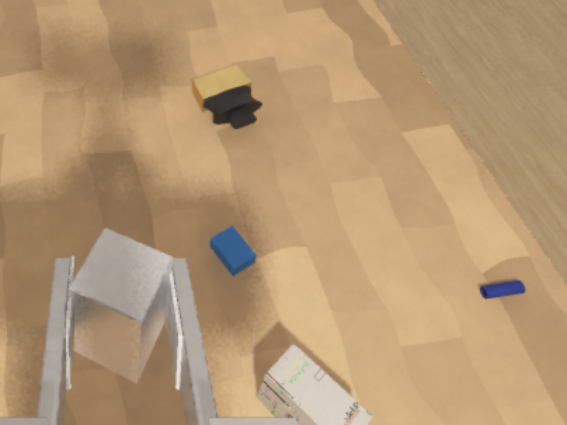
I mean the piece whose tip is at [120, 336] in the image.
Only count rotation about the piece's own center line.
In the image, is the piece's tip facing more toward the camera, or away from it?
away
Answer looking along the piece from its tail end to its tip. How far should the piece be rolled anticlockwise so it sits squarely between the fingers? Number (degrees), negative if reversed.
27
